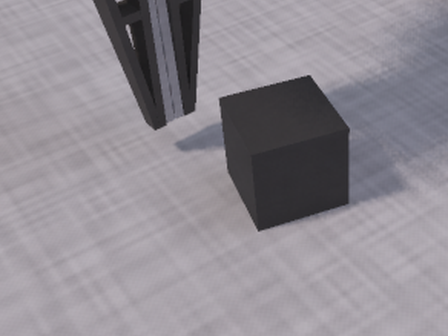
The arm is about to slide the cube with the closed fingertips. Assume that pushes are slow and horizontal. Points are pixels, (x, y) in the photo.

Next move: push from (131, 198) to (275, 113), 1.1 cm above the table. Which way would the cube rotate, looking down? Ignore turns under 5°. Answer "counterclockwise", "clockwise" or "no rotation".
clockwise
